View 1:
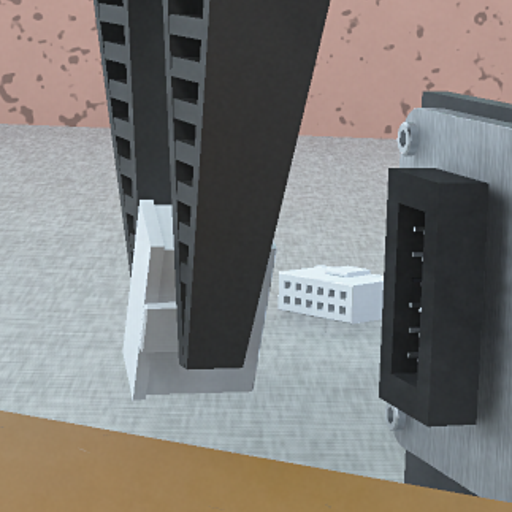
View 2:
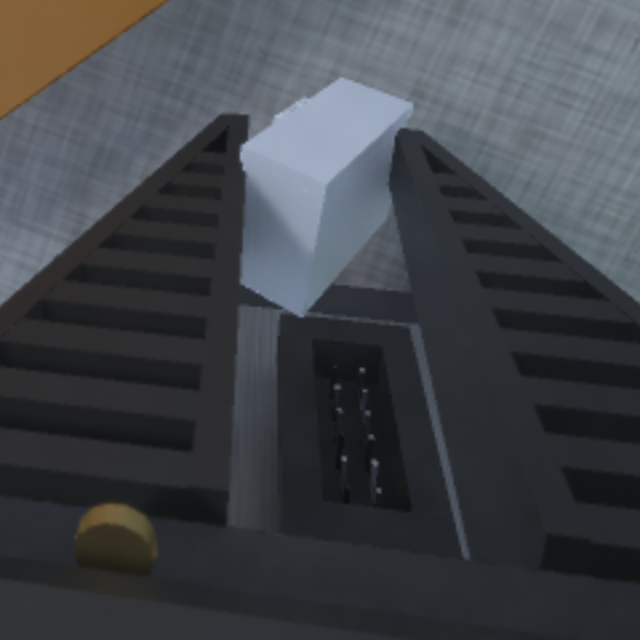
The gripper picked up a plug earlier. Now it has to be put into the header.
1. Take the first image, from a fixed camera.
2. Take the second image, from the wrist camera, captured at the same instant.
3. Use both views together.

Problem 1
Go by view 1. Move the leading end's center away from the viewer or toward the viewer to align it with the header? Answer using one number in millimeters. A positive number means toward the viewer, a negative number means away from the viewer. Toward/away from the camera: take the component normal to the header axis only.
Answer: -8.7

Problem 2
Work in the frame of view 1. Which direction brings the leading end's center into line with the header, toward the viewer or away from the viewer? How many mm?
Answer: 8.7 mm away

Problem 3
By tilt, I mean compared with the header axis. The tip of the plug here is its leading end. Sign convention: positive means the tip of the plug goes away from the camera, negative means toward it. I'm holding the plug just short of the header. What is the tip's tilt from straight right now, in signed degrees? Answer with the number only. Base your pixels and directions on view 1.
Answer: -5

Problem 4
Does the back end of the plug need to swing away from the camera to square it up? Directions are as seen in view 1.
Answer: No

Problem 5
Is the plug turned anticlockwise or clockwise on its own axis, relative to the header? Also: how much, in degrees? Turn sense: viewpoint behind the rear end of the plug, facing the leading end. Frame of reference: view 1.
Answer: 29° clockwise

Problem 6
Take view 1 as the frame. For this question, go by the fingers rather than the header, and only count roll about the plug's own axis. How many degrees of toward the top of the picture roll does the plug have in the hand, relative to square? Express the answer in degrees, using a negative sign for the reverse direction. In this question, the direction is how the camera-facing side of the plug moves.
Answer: -29
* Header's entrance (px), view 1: (407, 294)
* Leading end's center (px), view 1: (258, 299)
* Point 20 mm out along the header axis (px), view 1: (291, 297)
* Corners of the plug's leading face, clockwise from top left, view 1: (263, 204), (277, 248), (253, 391), (241, 346)
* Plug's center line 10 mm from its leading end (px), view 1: (194, 300)
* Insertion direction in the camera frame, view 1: [0.92, -0.03, 0.38]
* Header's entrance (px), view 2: (356, 414)
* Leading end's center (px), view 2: (312, 246)
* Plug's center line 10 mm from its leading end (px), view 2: (324, 182)
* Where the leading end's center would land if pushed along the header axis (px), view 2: (297, 414)
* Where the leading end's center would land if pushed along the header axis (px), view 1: (428, 296)

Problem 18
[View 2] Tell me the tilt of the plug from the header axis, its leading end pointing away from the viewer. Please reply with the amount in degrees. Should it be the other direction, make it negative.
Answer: -1
